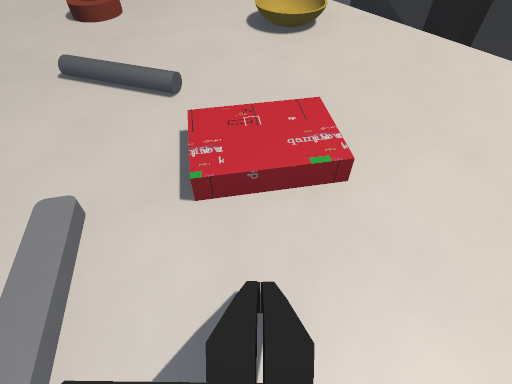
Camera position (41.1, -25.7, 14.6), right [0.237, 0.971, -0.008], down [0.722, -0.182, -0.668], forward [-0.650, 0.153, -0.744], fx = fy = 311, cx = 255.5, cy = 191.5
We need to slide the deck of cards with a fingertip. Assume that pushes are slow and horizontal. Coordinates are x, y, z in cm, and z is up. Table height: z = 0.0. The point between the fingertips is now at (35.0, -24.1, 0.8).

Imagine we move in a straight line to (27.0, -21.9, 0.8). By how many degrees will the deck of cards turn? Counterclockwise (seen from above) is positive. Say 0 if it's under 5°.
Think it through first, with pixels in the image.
The push goes from (260, 290) to (263, 167).
In the image, it goes mostly up.
The center of mass is at (263, 143).
The push's line passes through the center of mass.
Pushing up, through the center of mass, slides it with almost no turn.
Answer: 0

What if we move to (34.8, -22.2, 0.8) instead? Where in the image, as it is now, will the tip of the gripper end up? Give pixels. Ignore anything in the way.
(298, 276)
